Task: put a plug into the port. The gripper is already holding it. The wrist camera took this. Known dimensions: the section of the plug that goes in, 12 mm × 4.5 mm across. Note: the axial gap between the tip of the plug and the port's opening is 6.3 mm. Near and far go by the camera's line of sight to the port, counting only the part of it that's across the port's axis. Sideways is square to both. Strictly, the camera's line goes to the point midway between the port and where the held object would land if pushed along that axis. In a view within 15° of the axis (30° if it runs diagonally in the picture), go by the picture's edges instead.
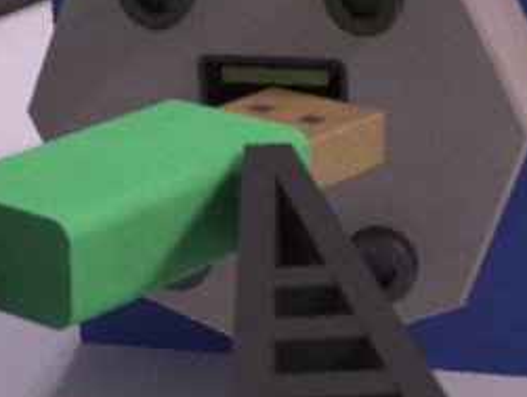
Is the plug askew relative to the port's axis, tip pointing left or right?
Right

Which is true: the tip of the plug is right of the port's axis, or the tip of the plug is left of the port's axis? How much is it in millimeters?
Right, 6 mm

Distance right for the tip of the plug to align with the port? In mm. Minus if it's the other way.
-6

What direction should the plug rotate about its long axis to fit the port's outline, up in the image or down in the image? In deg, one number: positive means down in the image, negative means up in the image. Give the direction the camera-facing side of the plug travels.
0

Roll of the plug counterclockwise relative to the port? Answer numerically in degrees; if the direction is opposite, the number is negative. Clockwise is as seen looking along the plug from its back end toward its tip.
0

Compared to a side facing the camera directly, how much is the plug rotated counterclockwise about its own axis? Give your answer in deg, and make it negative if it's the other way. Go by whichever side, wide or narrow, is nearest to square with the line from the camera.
-27

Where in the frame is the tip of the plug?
(328, 124)

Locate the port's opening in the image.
(272, 89)

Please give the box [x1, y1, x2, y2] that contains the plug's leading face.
[272, 86, 386, 163]

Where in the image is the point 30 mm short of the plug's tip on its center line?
(83, 220)

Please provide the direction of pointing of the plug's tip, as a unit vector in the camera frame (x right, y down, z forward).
[0.65, -0.09, 0.75]

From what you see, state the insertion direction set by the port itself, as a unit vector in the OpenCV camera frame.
[0.28, -0.21, 0.94]

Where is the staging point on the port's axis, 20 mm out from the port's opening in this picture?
(212, 182)

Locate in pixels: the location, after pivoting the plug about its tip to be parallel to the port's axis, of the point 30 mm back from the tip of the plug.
(236, 287)

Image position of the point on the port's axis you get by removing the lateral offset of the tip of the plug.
(255, 116)
